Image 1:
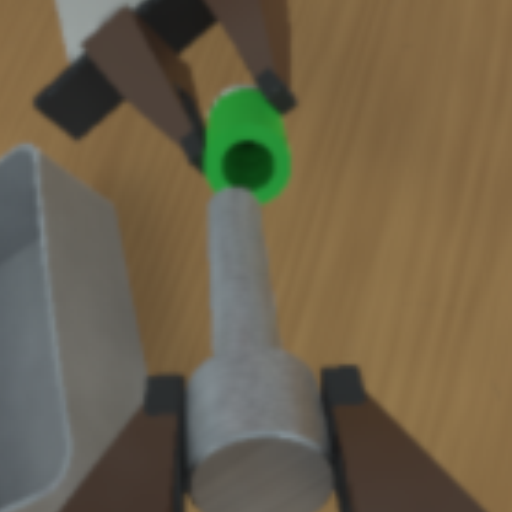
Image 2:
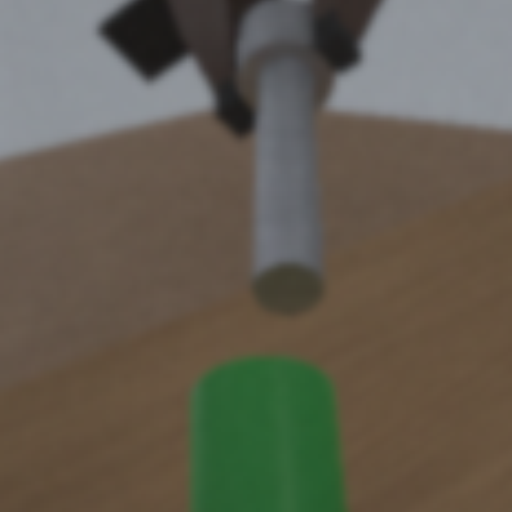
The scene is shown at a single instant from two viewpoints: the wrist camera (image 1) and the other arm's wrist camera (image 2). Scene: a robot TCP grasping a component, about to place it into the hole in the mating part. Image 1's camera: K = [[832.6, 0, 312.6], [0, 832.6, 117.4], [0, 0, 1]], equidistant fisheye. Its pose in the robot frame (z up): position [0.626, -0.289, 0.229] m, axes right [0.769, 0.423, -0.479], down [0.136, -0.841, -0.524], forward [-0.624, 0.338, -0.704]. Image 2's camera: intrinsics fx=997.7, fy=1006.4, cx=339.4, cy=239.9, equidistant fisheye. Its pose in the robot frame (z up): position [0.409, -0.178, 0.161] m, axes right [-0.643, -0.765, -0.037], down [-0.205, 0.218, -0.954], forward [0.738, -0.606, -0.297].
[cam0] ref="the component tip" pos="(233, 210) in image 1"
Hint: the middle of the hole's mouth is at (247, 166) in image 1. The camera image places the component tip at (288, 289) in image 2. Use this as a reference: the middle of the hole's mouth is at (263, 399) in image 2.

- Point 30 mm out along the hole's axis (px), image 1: (251, 219)
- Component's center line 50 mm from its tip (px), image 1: (249, 372)
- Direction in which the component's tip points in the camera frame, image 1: [-0.13, -0.36, 0.92]
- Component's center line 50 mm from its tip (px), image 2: (285, 97)
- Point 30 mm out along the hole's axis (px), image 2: (255, 232)
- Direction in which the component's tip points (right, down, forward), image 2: [0.05, 0.65, -0.76]
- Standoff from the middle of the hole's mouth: 18.7 mm
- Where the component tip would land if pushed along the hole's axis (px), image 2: (296, 398)
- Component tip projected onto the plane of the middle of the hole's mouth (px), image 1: (233, 178)
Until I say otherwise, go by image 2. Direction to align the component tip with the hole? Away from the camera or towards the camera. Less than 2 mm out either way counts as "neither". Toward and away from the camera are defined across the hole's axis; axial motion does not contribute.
neither
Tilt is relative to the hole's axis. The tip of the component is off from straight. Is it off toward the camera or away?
toward
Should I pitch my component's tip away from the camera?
Yes.
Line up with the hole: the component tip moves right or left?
Left
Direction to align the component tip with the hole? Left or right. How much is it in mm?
Left, 4.3 mm
